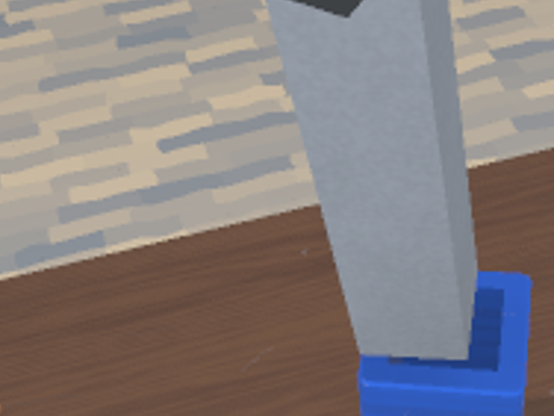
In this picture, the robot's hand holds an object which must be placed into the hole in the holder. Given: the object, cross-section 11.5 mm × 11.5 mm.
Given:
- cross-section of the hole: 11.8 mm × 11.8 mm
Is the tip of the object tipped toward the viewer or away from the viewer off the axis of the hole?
Away
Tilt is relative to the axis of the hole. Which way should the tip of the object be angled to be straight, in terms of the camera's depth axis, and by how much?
Toward the camera, 9.1°
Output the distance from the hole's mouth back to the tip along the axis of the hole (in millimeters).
1.4 mm
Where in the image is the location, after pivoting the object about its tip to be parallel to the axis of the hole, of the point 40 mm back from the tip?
(415, 1)
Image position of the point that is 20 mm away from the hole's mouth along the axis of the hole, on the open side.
(448, 190)
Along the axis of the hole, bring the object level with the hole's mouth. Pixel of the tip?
(420, 322)
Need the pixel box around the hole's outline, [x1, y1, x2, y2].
[387, 282, 504, 371]
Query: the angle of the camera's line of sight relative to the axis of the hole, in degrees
41.0°
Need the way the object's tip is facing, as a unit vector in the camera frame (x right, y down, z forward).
[0.11, 0.53, 0.84]
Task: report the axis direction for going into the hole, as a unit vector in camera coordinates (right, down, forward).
[0.02, 0.66, 0.75]
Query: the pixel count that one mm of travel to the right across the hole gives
9.2
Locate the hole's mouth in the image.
(447, 325)
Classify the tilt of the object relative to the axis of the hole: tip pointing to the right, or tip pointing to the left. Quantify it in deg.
Right, 5.0°
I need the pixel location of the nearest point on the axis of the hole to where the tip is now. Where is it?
(447, 317)
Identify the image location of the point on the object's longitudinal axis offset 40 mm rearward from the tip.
(372, 54)
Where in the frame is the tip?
(420, 313)
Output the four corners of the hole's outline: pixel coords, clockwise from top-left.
(399, 282), (504, 289), (498, 371), (387, 363)
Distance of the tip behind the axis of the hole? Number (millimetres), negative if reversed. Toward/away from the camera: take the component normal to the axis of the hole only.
0.5
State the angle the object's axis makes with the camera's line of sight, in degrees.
32.8°
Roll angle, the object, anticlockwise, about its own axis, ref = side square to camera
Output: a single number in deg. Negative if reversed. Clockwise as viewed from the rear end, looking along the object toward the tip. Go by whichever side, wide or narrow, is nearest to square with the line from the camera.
-15.5
